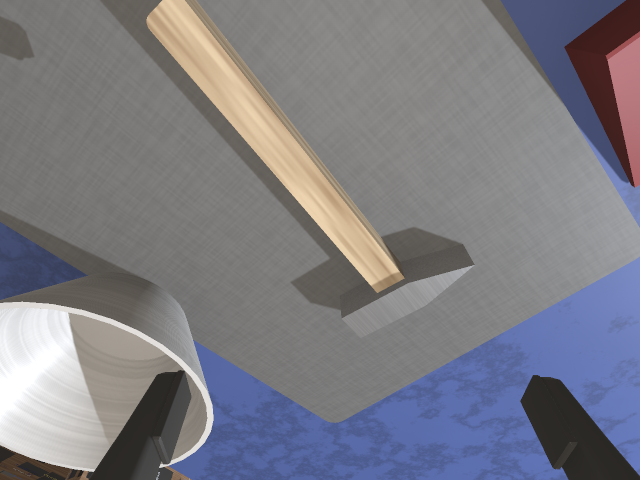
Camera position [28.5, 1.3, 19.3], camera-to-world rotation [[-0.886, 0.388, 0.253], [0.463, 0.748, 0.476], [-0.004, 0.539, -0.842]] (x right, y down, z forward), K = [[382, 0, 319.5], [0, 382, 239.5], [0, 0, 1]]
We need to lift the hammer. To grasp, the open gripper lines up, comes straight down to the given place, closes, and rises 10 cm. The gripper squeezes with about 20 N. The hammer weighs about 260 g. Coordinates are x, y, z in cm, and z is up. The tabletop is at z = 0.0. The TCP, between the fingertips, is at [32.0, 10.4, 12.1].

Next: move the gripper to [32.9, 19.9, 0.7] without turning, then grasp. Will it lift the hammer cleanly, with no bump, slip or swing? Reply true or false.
false
